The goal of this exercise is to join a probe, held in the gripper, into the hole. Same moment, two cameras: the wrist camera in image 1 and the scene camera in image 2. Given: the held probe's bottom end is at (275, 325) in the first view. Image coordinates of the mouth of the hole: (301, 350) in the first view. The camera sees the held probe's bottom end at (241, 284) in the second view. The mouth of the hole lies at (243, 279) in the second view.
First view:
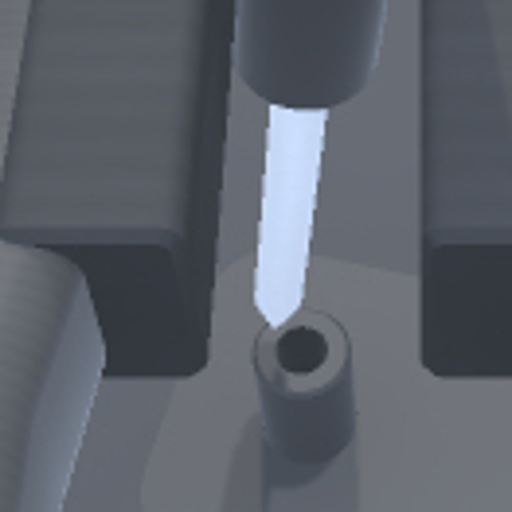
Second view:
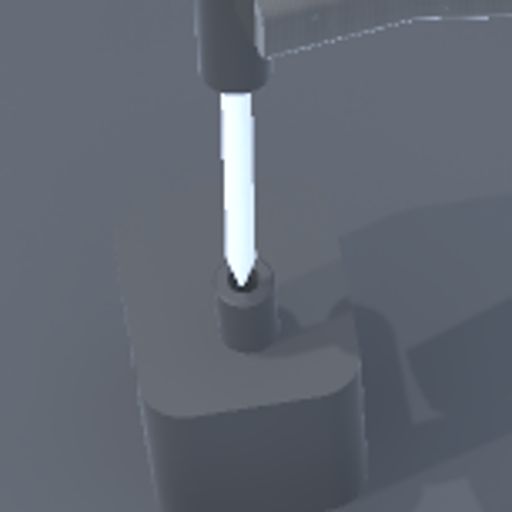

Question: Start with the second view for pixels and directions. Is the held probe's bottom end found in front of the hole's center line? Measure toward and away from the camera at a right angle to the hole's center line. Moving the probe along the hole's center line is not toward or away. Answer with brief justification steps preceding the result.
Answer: The second view: tip at (241, 284), hole at (243, 279)
The first view: tip at (275, 325), hole at (301, 350)
Let g be the gap along the axis, d the offset away from the second view's camera, and s the offset to the right in the second view
s ≈ -0.3 mm
In the second view it looks -0.7 mm out along the axis: 0.51 g + 0.86 d = -0.7
In the first view it looks 2.2 mm out along the axis: 0.47 g - 0.39 d - 0.79 s = 2.2
Solving: g = 2.3 mm, d = -2.2 mm
So: Yes

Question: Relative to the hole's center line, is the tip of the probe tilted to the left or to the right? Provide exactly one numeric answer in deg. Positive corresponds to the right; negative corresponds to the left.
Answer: -3

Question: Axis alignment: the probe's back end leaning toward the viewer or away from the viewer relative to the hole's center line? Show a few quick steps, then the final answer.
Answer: Tip at (241, 284)
50 mm back along its center line: (234, 20)
If it were straight, that would be at (218, 67)
The difference has a component of 47.8 px away from the viewer
At about 7.08 px/mm, that's 47.8 / 7.08 = 6.8 mm
Its back end leans asin(6.8 / 50) = 8° that way, so its tip points toward the viewer
So: Away
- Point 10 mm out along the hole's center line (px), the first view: (294, 287)
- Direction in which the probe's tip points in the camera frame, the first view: [-0.11, 0.58, 0.80]
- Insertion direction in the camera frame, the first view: [0.01, 0.66, 0.75]
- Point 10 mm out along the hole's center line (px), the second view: (239, 238)
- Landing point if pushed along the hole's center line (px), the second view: (242, 293)
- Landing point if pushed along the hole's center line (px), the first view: (277, 339)

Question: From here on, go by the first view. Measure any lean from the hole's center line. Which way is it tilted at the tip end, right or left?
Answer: left

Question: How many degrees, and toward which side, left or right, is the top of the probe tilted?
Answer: 6 degrees, right
